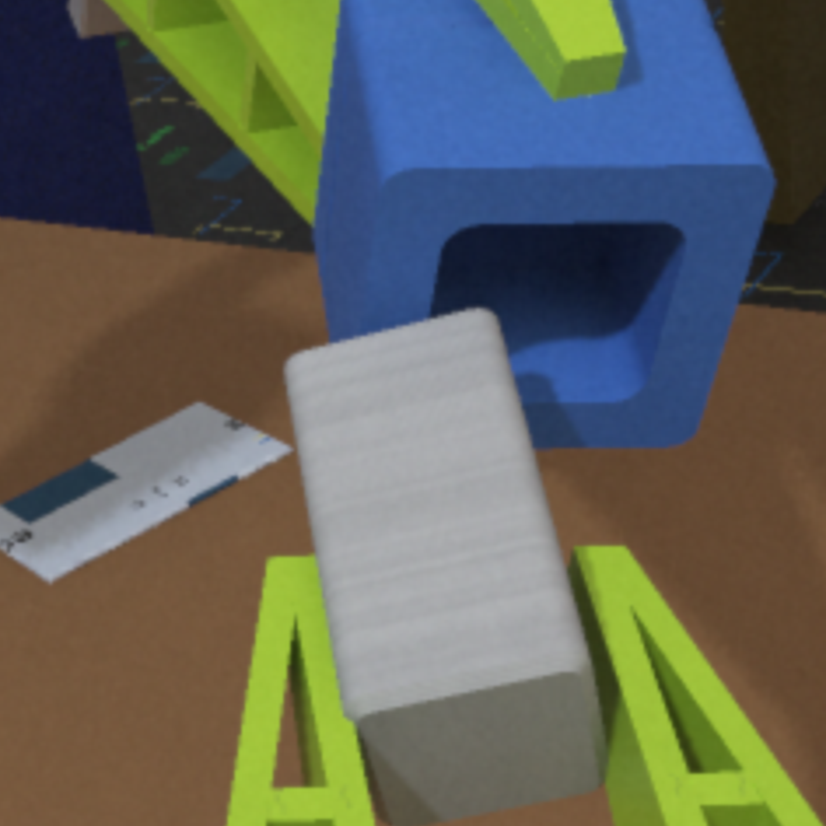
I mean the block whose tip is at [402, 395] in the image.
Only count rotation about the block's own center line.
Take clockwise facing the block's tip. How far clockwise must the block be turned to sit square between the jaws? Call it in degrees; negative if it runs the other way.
-17
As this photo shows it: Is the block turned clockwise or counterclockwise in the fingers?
Counterclockwise
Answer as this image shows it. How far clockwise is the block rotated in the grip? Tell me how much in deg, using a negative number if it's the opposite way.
-17
